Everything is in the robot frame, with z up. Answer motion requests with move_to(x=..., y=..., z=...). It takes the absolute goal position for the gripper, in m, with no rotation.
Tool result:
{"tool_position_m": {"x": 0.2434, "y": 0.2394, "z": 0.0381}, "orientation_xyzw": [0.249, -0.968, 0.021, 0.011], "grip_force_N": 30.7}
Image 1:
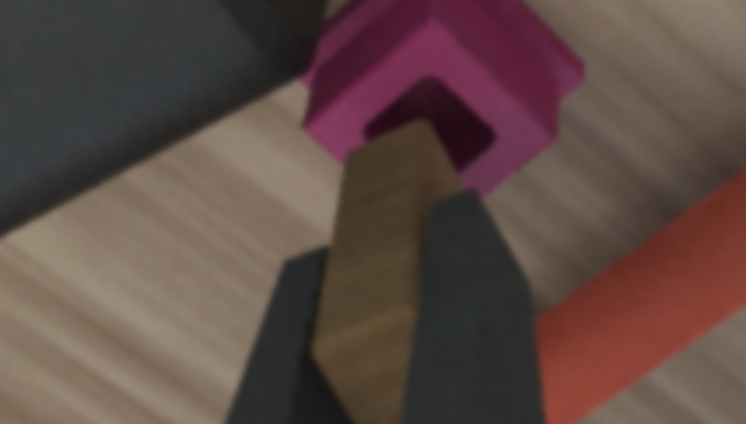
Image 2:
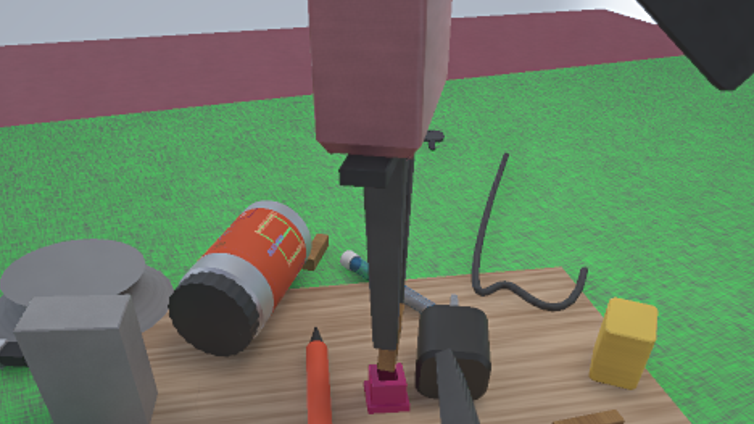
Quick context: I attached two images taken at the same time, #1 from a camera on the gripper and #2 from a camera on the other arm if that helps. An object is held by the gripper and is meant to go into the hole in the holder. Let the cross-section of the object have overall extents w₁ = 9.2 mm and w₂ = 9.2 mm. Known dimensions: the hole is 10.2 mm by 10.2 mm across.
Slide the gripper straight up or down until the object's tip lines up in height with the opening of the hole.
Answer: move_to(x=0.2434, y=0.2394, z=0.0342)
